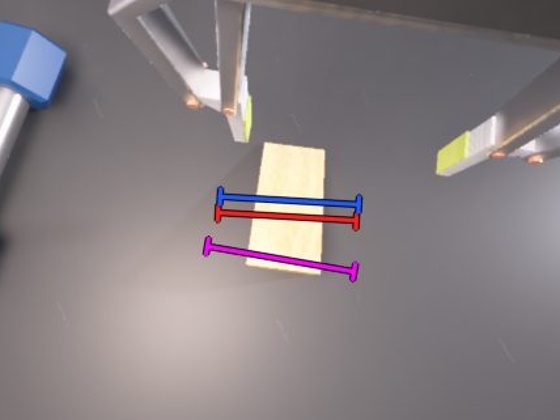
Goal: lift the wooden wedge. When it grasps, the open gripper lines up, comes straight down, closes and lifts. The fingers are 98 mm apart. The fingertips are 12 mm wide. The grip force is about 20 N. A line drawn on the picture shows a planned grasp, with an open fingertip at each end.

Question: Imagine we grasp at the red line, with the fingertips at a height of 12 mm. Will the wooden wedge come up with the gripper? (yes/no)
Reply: yes
